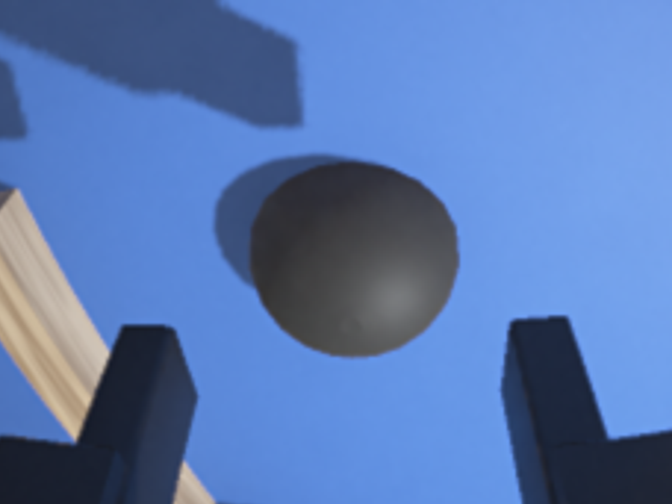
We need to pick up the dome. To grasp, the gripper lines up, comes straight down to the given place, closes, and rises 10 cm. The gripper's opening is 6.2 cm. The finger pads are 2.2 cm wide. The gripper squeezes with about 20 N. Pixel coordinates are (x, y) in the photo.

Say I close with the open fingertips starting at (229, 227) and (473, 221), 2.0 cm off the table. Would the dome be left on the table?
Yes
